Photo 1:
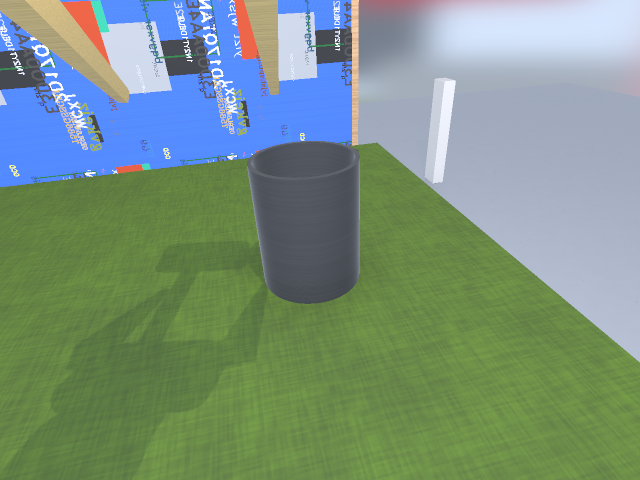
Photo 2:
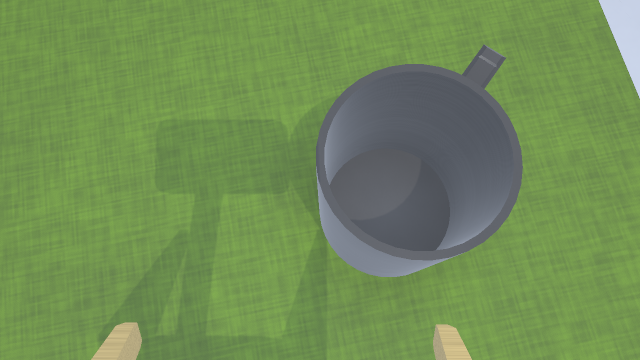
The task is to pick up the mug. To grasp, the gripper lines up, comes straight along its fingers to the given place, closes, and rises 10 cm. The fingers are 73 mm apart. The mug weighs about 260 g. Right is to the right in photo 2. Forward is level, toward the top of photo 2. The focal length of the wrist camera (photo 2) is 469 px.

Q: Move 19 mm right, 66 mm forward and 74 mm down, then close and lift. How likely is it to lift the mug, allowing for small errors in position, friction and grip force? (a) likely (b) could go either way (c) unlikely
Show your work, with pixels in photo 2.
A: Open fingertips: (263, 163) and (431, 163)
Their height above the table: 91 mm
Way in: clear.
The fingers overlap it by 23 mm from their tips.
Width at the pads: 9 mm
Once gripped, the pads press on it about 5° from head-on.
Weight: about 260 g
Center of mass: (403, 182)
The pads can hold that.
Answer: a
